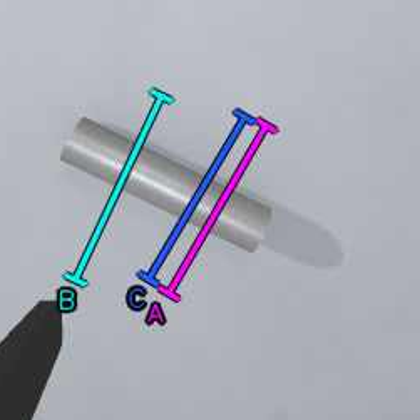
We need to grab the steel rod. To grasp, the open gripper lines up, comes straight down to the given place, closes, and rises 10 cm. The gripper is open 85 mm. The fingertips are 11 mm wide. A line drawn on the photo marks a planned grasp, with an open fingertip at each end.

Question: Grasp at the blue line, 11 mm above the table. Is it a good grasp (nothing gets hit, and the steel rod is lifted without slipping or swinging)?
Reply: Yes.
